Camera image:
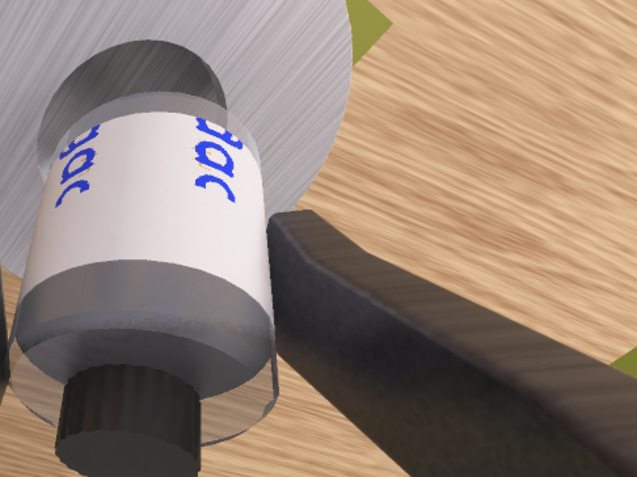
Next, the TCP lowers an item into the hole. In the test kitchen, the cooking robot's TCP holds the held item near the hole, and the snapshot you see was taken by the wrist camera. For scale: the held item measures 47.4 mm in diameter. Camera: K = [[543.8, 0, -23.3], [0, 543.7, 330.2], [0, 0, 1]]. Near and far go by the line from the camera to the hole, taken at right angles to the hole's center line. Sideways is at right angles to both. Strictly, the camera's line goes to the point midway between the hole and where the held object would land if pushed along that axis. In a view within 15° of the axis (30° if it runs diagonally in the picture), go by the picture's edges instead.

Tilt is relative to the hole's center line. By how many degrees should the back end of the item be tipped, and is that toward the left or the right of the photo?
21°, toward the right.
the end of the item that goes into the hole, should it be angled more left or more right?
left
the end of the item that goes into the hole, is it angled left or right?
right
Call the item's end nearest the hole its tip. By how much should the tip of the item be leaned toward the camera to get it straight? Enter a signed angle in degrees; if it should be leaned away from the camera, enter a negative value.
-6°
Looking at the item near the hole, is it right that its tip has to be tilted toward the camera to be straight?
No
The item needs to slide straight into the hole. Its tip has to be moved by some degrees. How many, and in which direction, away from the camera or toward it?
6 degrees, away from the camera.
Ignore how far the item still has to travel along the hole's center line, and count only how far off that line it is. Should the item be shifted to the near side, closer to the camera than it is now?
Yes
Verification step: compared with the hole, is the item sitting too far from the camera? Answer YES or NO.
YES
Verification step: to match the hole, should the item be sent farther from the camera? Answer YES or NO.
NO
